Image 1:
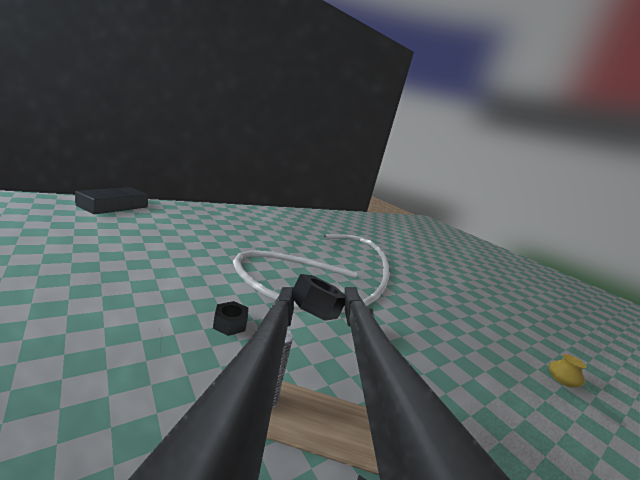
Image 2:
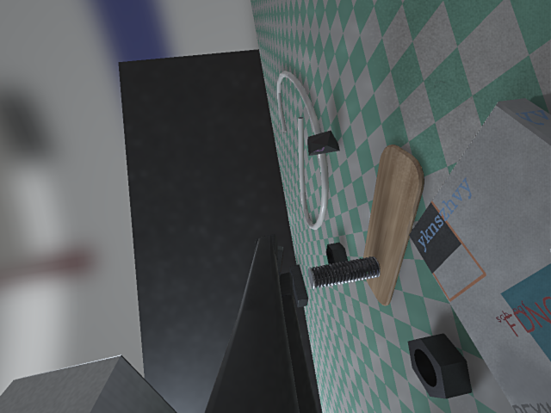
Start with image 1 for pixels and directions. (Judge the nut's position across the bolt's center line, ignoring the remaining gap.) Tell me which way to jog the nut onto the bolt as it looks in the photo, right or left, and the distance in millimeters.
Left, 11 millimeters
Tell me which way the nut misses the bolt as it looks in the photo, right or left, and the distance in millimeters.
Right, 11 millimeters
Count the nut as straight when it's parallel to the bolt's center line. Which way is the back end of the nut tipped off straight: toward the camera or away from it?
The back end is tipped away from the camera.
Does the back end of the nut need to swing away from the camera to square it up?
No
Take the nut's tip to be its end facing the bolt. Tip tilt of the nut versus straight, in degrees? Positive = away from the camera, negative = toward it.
-14°
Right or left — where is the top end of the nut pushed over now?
It is pushed over to the right.
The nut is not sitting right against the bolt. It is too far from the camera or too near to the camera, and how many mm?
Too far from the camera, by 1 mm.
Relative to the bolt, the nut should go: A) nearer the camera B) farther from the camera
A
